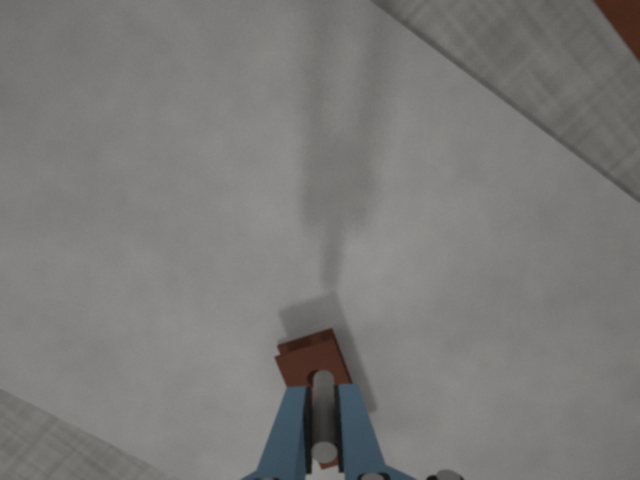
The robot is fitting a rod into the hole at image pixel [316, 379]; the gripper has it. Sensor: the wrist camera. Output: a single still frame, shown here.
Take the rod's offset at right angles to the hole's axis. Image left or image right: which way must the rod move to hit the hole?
Image left
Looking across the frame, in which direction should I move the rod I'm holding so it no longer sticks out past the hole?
To the left.
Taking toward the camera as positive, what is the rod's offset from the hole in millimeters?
7.1 mm
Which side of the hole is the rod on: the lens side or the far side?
the lens side
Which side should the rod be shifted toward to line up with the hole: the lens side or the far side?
the far side
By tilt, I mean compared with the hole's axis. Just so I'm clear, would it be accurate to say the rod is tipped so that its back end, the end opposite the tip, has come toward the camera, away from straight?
No
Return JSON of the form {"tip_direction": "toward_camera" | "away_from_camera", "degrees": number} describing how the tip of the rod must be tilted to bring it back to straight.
{"tip_direction": "away_from_camera", "degrees": 2}
